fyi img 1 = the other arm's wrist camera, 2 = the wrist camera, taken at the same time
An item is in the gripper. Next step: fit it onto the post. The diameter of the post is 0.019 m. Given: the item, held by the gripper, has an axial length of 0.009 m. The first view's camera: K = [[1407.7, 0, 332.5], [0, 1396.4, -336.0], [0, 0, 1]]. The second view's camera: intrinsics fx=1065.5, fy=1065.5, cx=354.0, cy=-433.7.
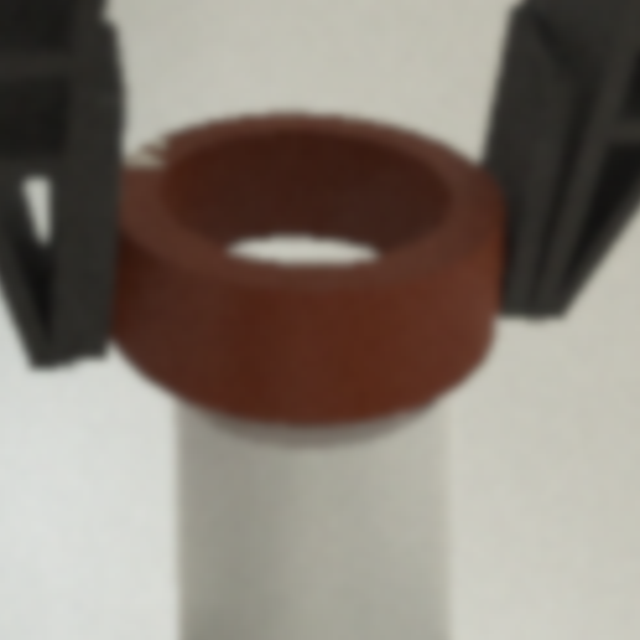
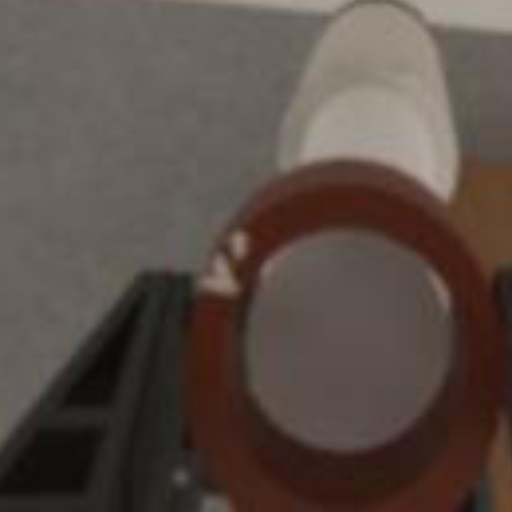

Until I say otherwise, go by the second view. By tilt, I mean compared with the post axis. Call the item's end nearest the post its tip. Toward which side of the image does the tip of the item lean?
Left
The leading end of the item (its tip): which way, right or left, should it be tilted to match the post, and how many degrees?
Right, 3°
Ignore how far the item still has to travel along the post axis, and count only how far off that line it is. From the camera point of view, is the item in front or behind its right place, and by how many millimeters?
In front, 2.5 mm
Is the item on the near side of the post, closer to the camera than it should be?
Yes
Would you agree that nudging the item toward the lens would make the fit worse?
Yes
